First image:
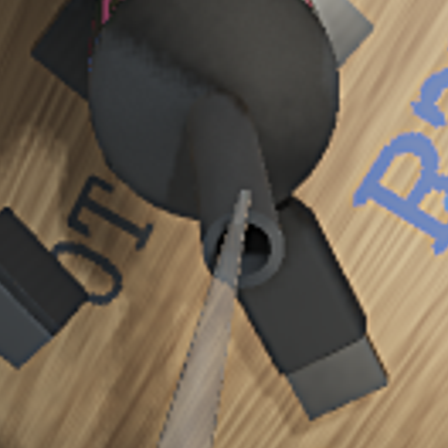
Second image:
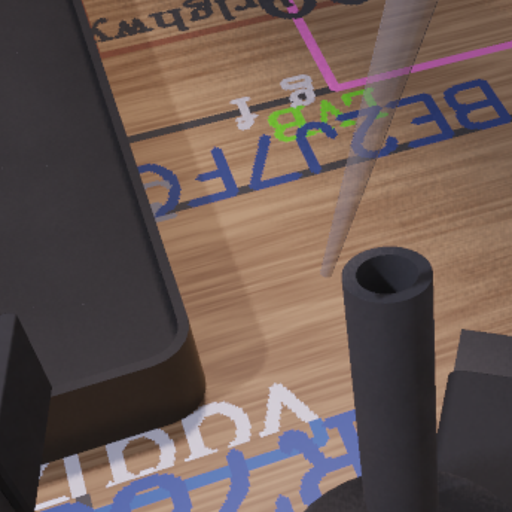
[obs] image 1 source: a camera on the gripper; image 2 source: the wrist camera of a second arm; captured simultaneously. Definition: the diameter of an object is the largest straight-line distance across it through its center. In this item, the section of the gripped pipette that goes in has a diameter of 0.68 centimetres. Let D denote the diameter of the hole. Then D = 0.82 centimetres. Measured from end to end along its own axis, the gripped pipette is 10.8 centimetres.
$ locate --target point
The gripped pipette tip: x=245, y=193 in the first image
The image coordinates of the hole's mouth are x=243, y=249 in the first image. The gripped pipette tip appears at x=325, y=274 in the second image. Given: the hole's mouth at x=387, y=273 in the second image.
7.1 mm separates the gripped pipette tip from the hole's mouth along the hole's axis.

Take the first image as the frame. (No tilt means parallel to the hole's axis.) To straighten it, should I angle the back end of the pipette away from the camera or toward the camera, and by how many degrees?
Toward the camera, 12 degrees
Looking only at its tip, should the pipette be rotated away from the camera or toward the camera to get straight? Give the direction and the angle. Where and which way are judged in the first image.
Away from the camera, 12°
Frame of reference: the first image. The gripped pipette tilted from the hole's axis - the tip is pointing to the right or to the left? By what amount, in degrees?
15° right
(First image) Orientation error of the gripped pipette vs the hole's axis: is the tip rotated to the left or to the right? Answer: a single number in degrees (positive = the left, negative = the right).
-15
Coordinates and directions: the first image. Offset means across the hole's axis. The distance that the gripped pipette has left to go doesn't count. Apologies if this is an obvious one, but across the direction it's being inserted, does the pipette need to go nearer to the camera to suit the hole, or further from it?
further
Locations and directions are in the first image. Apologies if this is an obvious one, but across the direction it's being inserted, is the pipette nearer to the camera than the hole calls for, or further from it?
nearer
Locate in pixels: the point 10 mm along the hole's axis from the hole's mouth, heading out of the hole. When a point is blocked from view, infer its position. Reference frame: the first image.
x=249, y=280
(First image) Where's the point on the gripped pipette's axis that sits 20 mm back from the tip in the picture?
x=221, y=292
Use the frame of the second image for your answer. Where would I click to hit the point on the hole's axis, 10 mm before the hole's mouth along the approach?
x=383, y=209
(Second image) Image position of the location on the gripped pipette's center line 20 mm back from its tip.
x=372, y=124
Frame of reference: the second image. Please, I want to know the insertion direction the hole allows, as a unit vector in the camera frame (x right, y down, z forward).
[0.03, 0.73, 0.69]
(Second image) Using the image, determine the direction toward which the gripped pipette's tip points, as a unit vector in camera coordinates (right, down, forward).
[-0.30, 0.73, 0.61]
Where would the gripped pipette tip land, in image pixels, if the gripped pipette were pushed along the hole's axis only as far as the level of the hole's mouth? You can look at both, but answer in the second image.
x=331, y=320
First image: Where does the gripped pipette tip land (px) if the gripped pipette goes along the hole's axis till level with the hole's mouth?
x=241, y=173
